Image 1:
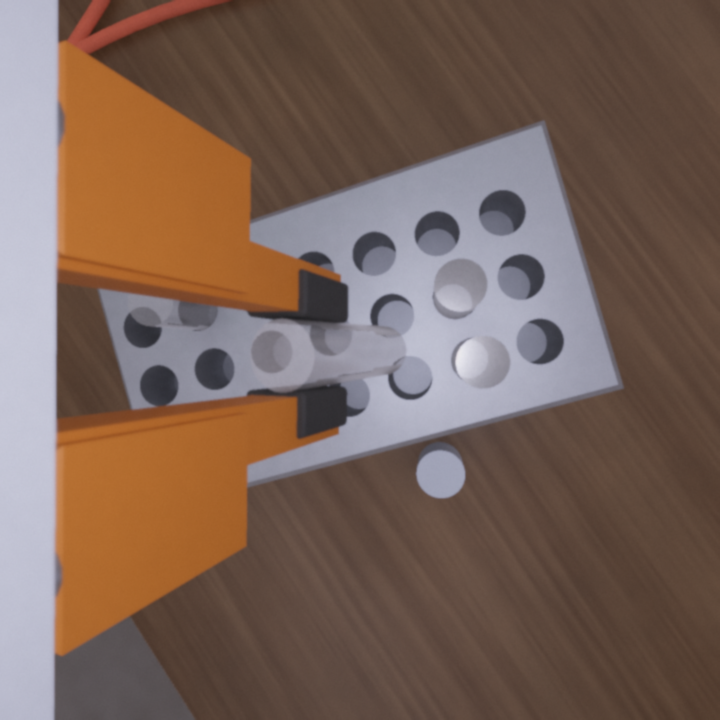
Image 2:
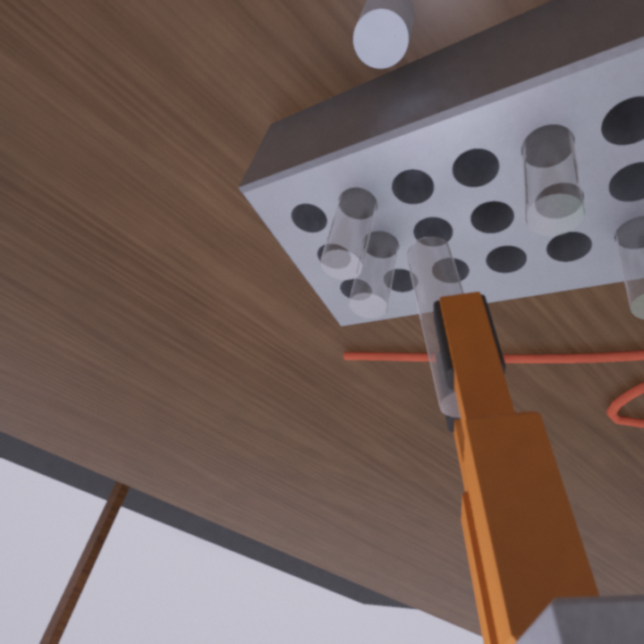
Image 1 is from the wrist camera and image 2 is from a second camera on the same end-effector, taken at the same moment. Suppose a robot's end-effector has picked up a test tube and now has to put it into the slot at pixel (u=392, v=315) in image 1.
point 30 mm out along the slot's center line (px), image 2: (425, 297)
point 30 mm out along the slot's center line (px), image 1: (383, 308)

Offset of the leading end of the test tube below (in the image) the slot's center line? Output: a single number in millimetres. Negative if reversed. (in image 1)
11
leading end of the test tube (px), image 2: (427, 251)
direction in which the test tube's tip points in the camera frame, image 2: [-0.02, -0.76, 0.65]

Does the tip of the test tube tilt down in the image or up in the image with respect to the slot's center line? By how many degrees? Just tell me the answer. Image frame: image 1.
up, 1 degree
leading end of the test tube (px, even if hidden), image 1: (384, 350)

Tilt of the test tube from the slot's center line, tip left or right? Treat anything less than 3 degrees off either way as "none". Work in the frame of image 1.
right

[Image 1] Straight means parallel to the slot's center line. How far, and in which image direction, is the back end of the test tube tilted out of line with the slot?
15° to the left
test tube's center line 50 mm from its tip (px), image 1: (291, 355)
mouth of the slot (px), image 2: (433, 232)
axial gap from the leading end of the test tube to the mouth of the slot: 21 mm
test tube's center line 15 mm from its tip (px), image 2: (437, 286)
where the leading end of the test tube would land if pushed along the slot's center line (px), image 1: (390, 350)
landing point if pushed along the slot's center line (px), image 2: (433, 207)

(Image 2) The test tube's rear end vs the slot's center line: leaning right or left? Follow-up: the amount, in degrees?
right, 14 degrees

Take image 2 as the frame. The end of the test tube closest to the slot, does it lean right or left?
It leans left.
